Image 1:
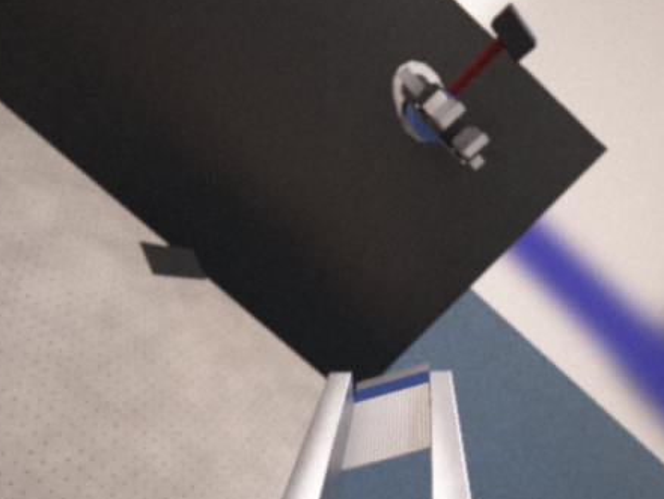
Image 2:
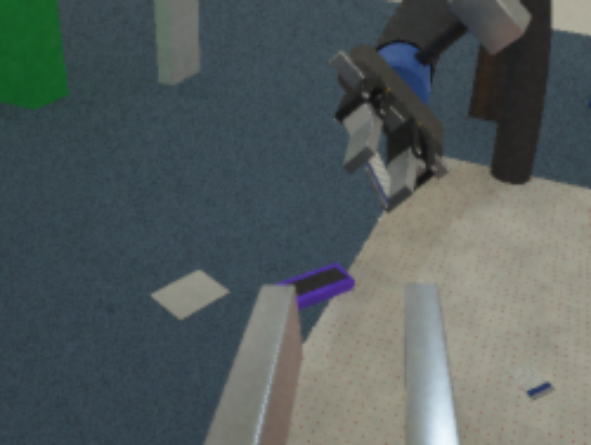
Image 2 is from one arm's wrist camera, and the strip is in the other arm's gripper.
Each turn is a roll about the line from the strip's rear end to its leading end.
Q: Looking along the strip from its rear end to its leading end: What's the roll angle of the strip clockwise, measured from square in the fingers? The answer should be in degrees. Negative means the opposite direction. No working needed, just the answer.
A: -18

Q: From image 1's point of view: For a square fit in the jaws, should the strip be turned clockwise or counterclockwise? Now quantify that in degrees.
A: 18 degrees clockwise

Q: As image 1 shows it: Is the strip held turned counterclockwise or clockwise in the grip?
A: Counterclockwise

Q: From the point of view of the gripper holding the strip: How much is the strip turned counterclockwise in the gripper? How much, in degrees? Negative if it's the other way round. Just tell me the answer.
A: 18
